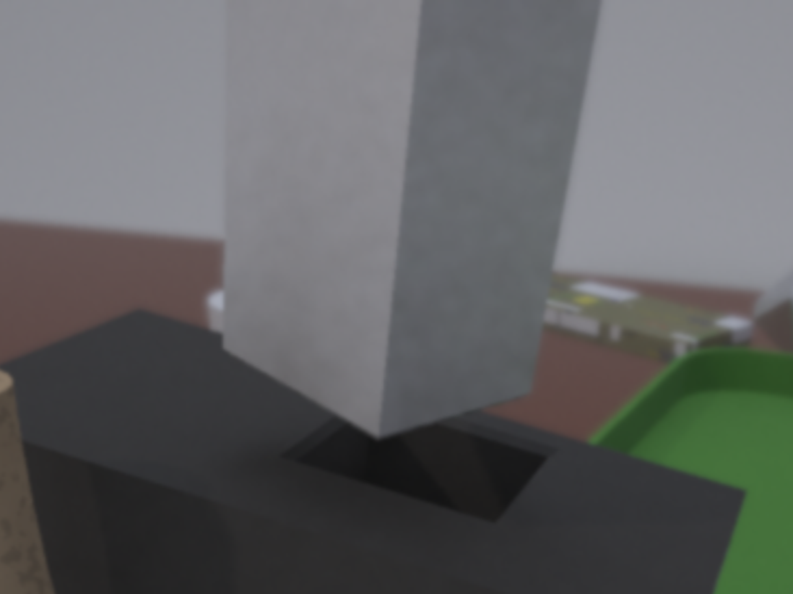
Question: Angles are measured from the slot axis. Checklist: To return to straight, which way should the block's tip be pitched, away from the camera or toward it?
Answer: The tip should be pitched 2.4° toward the camera.
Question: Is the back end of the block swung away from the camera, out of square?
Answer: No
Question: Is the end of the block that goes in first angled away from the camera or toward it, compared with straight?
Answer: away
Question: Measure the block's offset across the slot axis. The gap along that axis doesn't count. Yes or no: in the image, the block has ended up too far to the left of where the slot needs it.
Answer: Yes
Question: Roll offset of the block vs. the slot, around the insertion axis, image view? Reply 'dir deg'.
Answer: cw 23.6
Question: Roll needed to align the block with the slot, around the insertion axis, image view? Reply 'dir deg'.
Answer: ccw 23.6
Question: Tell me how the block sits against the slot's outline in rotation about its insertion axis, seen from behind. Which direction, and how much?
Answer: Clockwise, 23.6 degrees
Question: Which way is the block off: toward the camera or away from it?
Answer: Toward the camera, 7.4 mm.
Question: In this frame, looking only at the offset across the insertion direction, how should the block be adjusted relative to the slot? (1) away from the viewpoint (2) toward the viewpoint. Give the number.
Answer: 1
